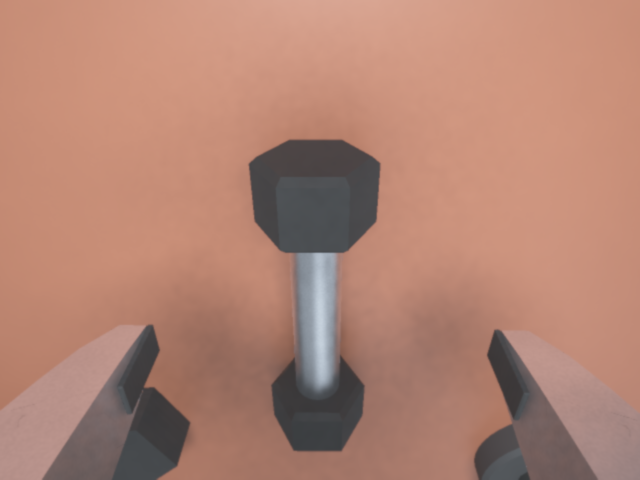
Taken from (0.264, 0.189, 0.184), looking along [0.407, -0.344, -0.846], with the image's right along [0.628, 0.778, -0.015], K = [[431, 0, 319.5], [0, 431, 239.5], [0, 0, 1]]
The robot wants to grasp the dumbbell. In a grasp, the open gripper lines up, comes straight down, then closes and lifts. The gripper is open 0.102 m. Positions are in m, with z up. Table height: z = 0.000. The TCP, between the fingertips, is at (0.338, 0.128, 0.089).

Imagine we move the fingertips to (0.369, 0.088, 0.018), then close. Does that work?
Yes

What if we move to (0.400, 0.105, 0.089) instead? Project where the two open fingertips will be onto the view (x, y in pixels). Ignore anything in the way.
(245, 455) and (512, 460)

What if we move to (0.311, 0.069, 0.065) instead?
(19, 320) and (291, 324)

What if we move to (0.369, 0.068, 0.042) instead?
(159, 358) and (373, 361)

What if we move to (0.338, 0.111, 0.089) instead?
(122, 360) and (441, 365)

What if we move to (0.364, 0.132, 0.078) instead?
(233, 351) and (526, 356)

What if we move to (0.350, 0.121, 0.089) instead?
(171, 368) and (487, 372)
